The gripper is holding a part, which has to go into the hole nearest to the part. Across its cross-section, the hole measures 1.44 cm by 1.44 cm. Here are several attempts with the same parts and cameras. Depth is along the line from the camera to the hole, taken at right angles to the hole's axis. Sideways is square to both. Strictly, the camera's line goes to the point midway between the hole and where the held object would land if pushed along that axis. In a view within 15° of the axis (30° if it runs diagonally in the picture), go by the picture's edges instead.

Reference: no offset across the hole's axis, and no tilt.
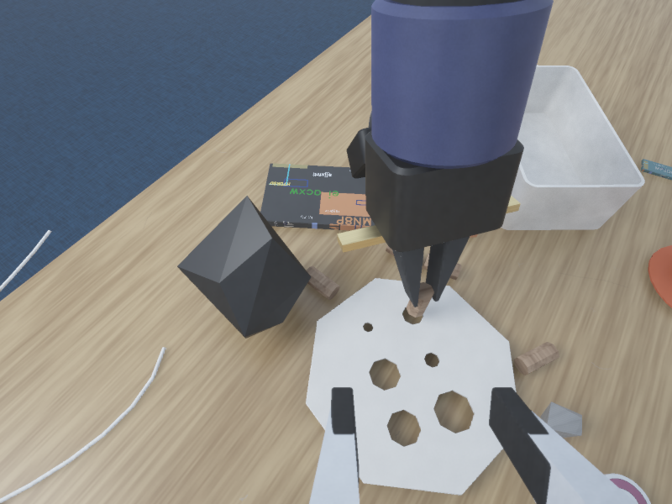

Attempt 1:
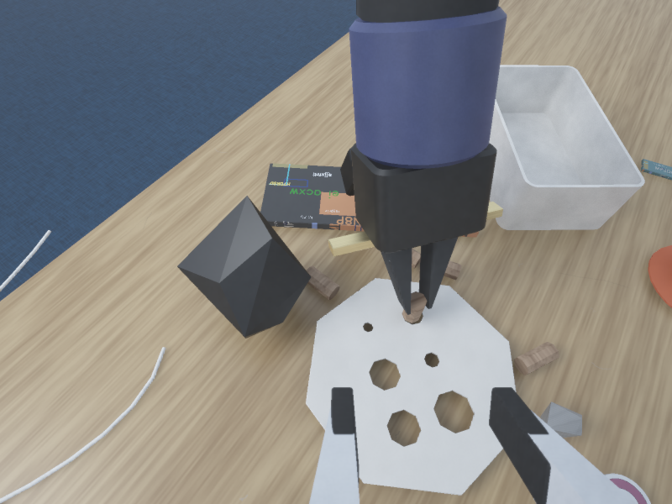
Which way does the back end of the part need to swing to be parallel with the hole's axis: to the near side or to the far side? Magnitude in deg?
Far side, 6°

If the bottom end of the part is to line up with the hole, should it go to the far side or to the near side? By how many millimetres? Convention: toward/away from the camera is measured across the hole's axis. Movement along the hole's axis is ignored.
Far side, 1.1 mm

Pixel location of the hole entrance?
[412, 314]

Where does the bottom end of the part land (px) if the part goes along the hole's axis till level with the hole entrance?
[410, 315]

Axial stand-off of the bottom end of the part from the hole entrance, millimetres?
2.3 mm

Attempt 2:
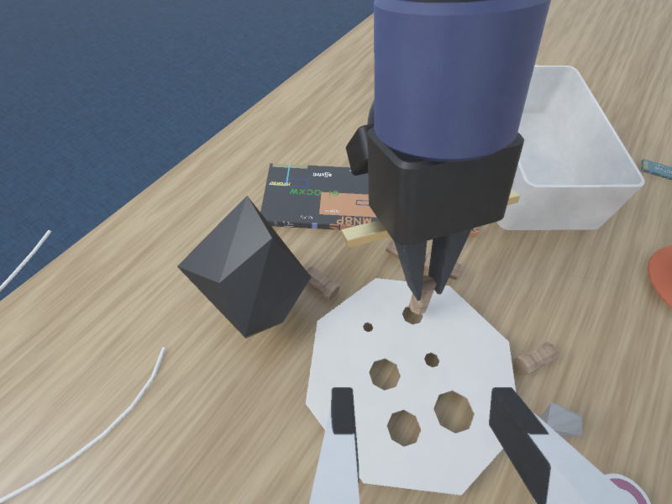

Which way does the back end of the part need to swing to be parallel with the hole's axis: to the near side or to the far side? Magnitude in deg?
Near side, 9°

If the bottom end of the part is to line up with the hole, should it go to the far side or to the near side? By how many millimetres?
Near side, 2.6 mm

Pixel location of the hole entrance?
[412, 314]

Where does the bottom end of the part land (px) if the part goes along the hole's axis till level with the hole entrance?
[415, 312]

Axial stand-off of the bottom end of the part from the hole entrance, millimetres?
10.2 mm

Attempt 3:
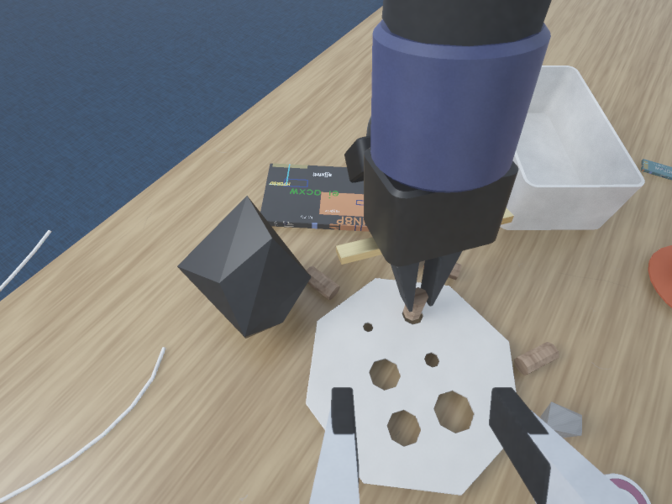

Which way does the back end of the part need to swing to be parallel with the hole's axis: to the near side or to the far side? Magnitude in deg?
Far side, 2°

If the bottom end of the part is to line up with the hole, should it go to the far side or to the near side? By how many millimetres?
Near side, 1.2 mm

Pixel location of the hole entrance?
[412, 314]

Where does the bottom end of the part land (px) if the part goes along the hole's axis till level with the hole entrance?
[411, 312]

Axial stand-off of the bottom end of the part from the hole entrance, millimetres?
1.1 mm
